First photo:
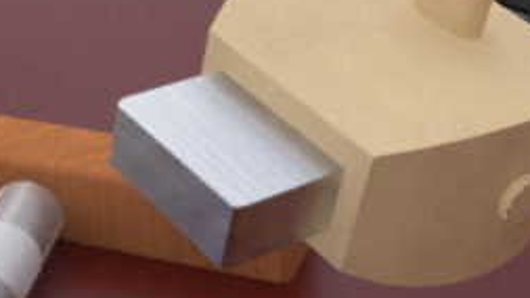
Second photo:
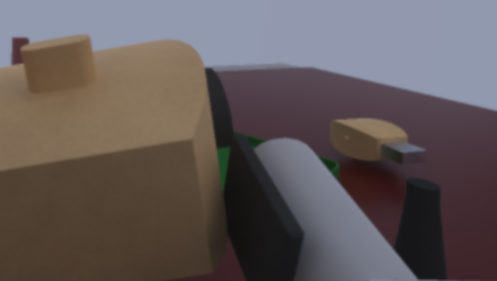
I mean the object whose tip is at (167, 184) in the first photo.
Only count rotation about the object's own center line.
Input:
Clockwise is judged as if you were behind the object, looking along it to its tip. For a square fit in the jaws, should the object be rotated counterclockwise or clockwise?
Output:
clockwise
